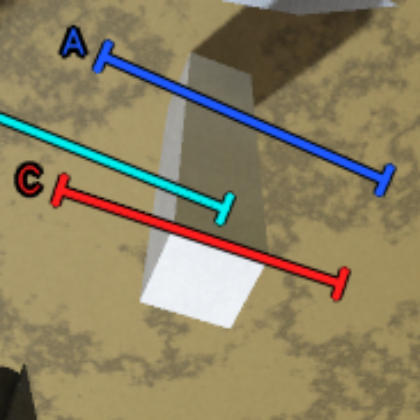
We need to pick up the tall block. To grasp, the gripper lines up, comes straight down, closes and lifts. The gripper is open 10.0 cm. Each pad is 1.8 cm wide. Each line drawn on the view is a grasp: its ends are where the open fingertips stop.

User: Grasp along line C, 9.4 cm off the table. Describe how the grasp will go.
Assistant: It's held firmly, and lifts cleanly.
